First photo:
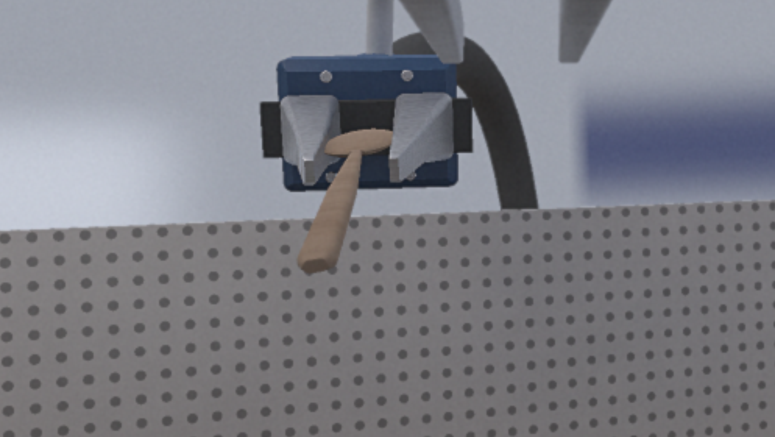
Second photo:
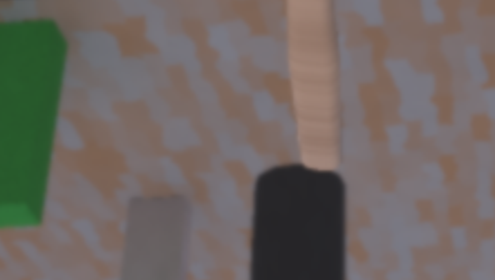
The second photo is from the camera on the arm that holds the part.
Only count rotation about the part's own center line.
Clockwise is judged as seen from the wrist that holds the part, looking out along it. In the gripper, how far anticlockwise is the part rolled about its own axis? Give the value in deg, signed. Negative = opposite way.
-6

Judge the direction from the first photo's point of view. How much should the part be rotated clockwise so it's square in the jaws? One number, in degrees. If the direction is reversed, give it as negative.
6

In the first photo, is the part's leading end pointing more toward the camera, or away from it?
toward

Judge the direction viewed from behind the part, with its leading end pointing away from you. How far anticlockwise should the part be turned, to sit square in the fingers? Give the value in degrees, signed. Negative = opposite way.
6
